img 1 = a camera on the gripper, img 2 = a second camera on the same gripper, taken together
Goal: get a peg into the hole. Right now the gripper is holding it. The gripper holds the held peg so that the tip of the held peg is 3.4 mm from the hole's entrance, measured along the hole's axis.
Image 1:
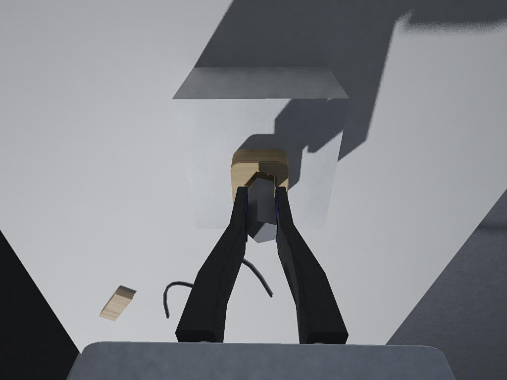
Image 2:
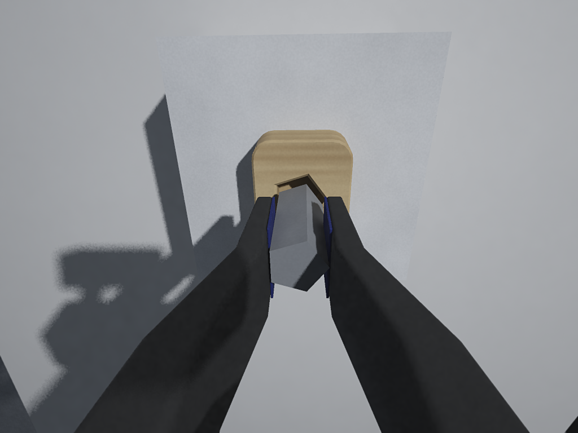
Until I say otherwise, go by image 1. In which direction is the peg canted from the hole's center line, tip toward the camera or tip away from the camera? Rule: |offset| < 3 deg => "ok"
ok
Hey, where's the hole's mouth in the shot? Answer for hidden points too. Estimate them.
(261, 184)
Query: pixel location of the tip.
(261, 188)
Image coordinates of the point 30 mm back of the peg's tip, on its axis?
(262, 223)
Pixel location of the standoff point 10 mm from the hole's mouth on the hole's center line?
(261, 195)
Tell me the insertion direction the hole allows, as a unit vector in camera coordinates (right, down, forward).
[0.02, -0.61, 0.79]
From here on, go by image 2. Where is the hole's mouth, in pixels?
(298, 201)
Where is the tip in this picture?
(298, 204)
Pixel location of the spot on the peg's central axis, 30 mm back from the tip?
(297, 252)
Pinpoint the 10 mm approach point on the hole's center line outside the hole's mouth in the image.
(298, 213)
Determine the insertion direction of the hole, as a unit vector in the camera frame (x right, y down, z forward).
[0.02, -0.46, 0.89]
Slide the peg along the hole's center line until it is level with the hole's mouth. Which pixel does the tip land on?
(298, 200)
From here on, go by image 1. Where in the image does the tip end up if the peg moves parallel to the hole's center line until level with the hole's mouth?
(261, 184)
